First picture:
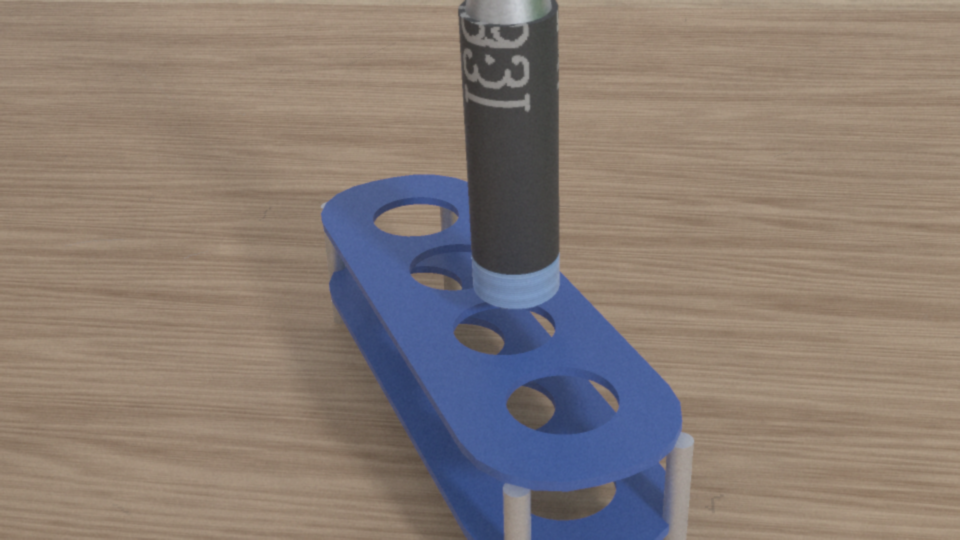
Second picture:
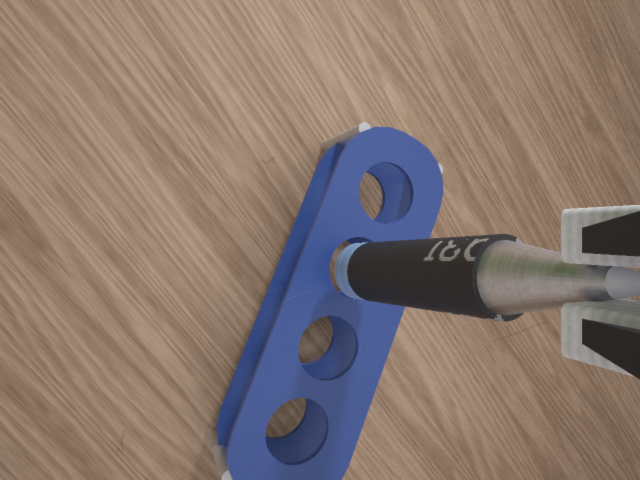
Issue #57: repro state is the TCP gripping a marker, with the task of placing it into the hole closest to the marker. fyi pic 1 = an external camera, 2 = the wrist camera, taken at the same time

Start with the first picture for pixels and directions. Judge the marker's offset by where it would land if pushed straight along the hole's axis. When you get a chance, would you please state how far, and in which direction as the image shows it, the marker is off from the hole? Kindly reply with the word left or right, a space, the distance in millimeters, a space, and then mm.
right 2.9 mm
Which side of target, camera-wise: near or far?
Far.
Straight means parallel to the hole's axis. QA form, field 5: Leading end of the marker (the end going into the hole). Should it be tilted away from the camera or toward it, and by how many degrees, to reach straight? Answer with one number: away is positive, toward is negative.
-5°
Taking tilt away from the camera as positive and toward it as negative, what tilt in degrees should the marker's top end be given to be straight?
+5°
